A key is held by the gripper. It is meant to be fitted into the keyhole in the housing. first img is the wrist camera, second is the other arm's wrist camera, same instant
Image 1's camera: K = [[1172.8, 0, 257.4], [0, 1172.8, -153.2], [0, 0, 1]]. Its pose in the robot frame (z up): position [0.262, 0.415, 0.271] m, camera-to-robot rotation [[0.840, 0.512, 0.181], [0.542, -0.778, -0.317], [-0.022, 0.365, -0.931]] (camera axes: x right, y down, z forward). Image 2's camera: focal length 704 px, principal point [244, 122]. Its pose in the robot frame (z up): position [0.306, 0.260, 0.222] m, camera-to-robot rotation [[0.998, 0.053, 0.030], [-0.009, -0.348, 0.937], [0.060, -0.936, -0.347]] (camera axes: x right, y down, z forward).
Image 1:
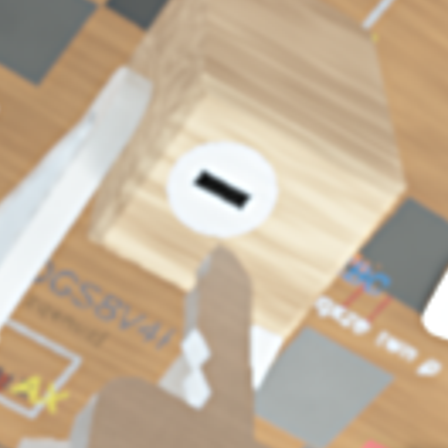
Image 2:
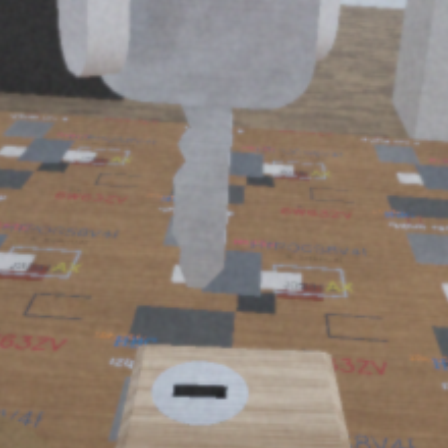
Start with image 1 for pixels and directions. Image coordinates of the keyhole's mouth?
[222, 189]
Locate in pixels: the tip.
[220, 255]
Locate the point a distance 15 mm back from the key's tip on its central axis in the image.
[216, 356]
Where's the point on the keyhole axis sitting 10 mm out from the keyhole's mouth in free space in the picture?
[220, 242]
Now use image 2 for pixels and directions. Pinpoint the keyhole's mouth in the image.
[200, 391]
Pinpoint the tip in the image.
[196, 283]
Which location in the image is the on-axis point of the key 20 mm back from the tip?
[202, 137]
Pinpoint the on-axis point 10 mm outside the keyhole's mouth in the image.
[203, 326]
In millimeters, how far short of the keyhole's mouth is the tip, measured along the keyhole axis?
15.2 mm
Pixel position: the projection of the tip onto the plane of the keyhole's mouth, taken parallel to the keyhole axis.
[192, 381]
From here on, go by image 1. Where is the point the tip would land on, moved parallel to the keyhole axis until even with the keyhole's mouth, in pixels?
[222, 173]
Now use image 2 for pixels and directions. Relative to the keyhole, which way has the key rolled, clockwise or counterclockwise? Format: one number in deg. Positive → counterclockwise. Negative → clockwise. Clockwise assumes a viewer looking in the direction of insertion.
-3
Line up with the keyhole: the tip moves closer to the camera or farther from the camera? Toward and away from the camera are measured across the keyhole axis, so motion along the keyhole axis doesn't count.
closer
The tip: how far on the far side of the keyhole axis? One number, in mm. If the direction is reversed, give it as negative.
2.0
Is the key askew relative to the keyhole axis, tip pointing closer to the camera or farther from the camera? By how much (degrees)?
0°
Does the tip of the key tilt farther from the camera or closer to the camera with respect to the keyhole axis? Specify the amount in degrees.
0°
